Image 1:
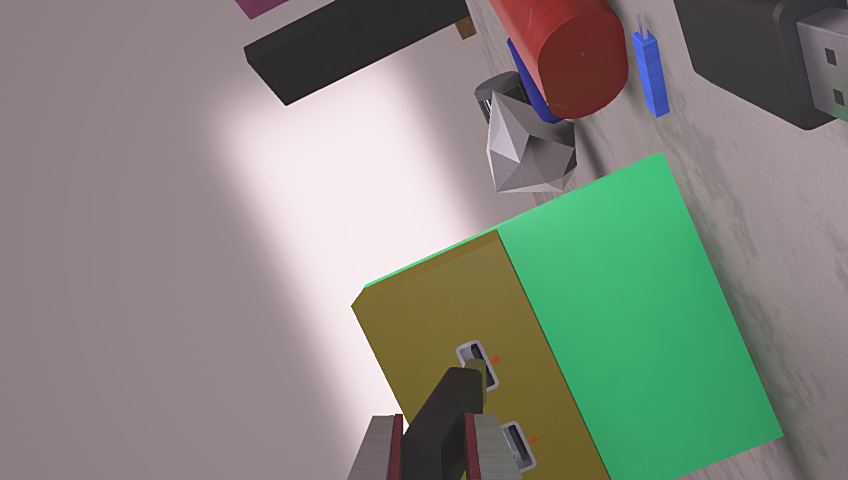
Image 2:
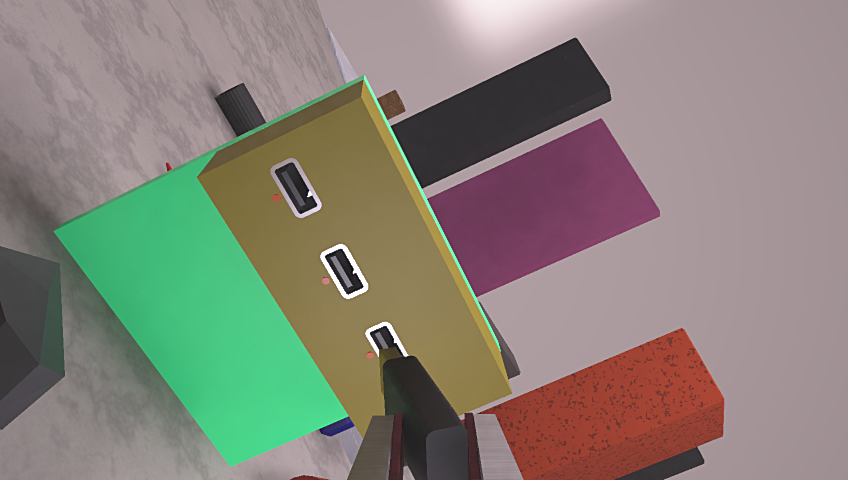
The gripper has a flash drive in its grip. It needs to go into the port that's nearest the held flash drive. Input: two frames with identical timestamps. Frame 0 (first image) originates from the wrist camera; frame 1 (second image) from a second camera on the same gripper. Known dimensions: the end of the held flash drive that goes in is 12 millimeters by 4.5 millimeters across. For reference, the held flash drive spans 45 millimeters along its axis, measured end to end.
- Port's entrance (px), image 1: (477, 367)
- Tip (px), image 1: (477, 380)
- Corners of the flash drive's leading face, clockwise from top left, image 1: (469, 357), (486, 359), (486, 402), (469, 400)
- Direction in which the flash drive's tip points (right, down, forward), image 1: [0.32, -0.25, 0.92]
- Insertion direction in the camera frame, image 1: [0.07, -0.14, 0.99]
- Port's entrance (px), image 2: (388, 346)
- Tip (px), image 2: (388, 369)
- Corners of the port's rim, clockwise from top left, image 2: (368, 332), (386, 324), (407, 361), (389, 368)
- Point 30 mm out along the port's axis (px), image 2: (389, 415)
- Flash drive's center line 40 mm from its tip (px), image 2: (439, 453)
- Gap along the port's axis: 11 mm
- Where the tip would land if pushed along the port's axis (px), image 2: (387, 347)
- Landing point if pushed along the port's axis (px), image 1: (477, 366)
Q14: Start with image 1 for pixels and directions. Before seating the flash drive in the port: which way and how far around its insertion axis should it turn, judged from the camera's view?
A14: counterclockwise 24°
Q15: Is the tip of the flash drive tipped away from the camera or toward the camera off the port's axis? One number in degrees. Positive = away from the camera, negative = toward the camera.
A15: -6
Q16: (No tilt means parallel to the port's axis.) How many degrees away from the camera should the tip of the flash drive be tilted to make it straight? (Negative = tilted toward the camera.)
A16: 6°
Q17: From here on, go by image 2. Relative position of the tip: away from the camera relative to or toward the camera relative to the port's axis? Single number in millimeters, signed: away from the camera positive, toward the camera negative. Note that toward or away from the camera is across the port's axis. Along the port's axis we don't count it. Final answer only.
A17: 0
